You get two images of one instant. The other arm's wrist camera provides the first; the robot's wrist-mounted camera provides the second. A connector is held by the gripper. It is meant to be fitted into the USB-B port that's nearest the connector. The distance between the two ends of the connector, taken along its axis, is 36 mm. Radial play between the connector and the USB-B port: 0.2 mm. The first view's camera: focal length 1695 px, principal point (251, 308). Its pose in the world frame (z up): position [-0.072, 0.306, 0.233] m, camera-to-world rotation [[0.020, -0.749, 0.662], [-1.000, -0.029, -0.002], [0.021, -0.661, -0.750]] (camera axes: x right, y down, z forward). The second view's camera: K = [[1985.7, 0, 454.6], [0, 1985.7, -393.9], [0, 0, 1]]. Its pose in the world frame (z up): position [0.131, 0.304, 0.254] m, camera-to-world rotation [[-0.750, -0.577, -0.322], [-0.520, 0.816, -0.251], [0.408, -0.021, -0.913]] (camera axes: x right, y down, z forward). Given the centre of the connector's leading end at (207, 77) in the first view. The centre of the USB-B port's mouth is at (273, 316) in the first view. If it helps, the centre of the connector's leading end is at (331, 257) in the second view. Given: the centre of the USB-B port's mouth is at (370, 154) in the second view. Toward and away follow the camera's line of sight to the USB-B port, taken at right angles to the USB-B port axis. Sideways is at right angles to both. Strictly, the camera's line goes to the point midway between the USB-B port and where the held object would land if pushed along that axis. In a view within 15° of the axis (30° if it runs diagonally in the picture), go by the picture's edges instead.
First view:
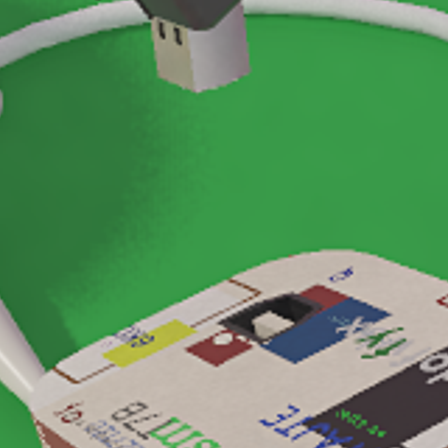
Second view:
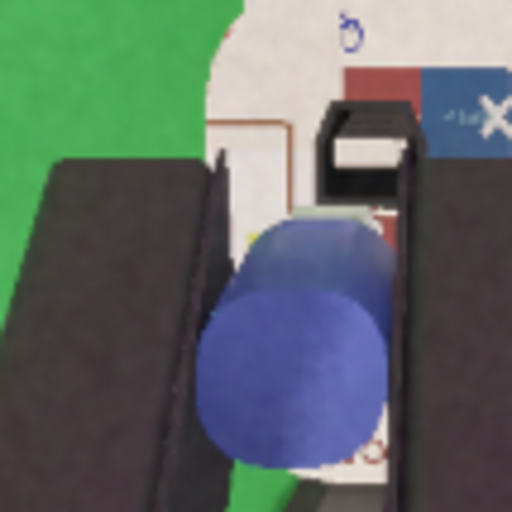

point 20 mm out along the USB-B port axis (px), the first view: (226, 150)
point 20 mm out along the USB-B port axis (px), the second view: (336, 220)
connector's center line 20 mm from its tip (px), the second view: (311, 317)
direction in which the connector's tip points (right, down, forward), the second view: [0.00, 0.14, 0.99]
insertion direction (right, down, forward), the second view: [0.09, 0.02, 1.00]
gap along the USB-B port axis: 28 mm
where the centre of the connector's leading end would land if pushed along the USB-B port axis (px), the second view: (380, 158)
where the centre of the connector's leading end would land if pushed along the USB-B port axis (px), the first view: (275, 319)
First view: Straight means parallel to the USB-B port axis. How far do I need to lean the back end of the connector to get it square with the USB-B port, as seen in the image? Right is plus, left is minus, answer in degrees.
-8°
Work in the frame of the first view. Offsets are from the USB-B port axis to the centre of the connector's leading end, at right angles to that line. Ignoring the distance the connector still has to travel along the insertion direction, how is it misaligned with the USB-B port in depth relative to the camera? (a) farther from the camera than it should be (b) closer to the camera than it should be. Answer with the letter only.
b
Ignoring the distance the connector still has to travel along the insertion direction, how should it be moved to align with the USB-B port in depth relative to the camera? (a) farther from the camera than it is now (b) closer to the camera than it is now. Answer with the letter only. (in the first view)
a
